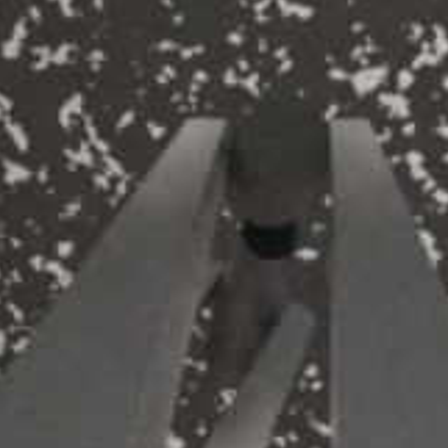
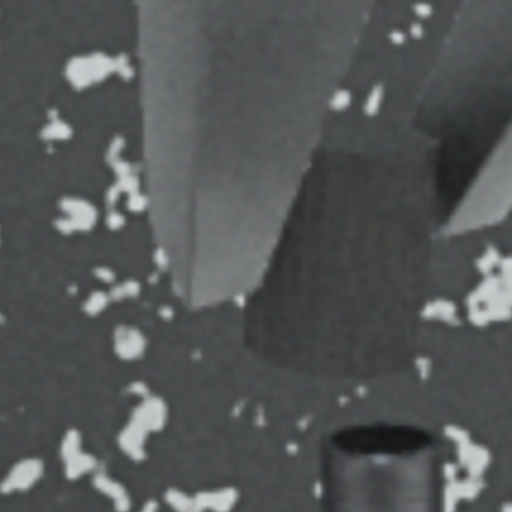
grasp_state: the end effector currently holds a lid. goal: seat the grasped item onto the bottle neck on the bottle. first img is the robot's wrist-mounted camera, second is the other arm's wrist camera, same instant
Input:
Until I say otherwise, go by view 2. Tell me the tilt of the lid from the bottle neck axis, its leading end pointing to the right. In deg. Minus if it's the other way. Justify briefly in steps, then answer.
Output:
Leading end at (332, 347)
10 mm back along its center line: (340, 229)
If it were straight, that would be at (328, 226)
The difference has a component of 11.7 px to the right
At about 12.21 px/mm, that's 11.7 / 12.21 = 1.0 mm
Its back end leans asin(1.0 / 10) = 6° that way, so its leading end points to the left
Answer: -6
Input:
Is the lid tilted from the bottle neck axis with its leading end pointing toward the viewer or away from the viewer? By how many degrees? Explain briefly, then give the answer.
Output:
Leading end at (332, 347)
10 mm back along its center line: (340, 229)
If it were straight, that would be at (328, 226)
The difference has a component of 1.9 px toward the viewer
At about 2.17 px/mm, that's 1.9 / 2.17 = 0.9 mm
Its back end leans asin(0.9 / 10) = 5° that way, so its leading end points away from the viewer
Answer: Away, 5°
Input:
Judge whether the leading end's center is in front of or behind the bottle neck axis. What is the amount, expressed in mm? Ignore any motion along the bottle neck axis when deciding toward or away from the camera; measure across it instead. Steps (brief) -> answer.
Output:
View 2: leading end at (332, 347), bottle neck at (381, 439)
View 1: leading end at (265, 185), bottle neck at (270, 234)
Let g be the gap along the axis, d the offset away from view 2's camera, and s the offset to the right in view 2
s ≈ -4.0 mm
In view 2 it looks 7.7 mm out along the axis: 0.96 g + 0.29 d = 7.7
In view 1 it looks 7.5 mm out along the axis: 0.47 g + 0.87 d - 0.14 s = 7.5
Solving: g = 6.7 mm, d = 4.4 mm
Answer: Behind, 4.4 mm
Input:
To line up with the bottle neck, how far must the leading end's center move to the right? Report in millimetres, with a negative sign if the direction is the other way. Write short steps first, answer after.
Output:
Leading end at (332, 347), bottle neck at (381, 439)
Gap along the axis ≈ 6.8 mm
Pushed straight on, it lands at (334, 425)
Its miss has a component of 47.1 px to the left
Scale that way ≈ 11.69 px/mm
Offset = 47.1 / 11.69 = 4.0 mm
Answer: 4.0
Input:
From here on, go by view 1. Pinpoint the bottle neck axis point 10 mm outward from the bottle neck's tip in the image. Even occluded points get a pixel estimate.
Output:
(279, 206)
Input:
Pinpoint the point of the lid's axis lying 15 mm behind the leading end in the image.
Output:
(282, 147)
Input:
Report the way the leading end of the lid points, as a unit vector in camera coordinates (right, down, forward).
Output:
[-0.24, 0.42, 0.88]
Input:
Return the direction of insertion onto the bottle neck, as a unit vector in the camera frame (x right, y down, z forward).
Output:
[-0.18, 0.53, 0.83]
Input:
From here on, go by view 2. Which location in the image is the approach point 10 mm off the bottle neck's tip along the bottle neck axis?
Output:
(379, 320)
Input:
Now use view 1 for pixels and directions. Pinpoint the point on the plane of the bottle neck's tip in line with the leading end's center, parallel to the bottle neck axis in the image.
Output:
(259, 204)
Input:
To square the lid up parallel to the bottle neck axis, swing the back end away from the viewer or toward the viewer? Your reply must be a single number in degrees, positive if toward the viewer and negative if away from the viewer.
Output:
-6
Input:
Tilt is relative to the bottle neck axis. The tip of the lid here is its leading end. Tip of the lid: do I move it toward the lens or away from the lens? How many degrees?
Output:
Toward the lens, 6°
